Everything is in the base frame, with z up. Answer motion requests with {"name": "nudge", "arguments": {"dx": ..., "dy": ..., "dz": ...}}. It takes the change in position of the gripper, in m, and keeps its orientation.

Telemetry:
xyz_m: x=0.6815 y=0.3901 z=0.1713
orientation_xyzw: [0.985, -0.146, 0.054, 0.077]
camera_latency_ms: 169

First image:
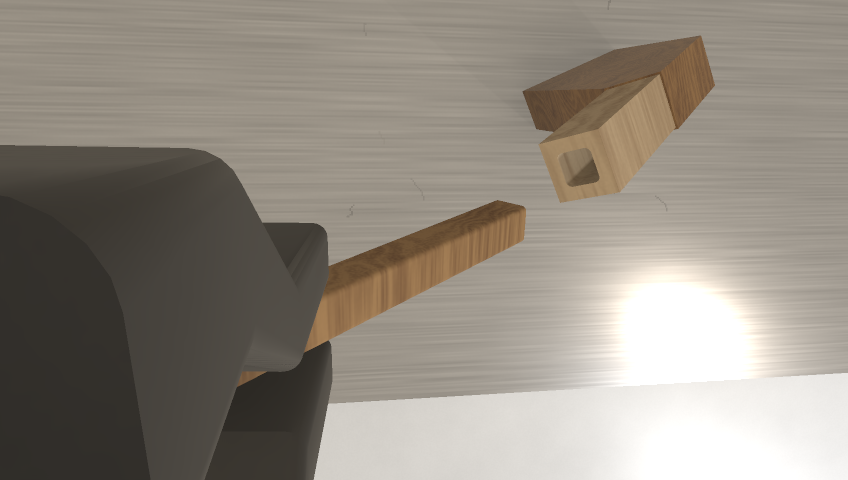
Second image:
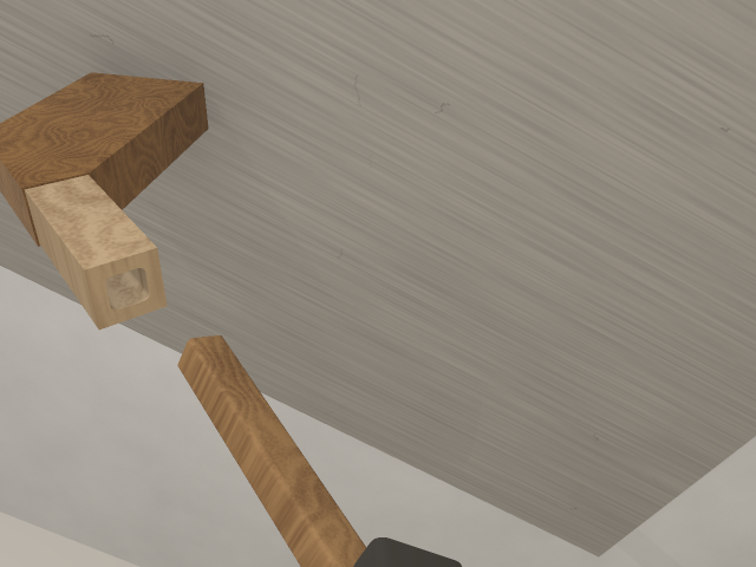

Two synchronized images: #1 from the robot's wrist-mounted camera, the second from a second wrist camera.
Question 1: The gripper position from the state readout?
x=0.6815 y=0.3901 z=0.1713
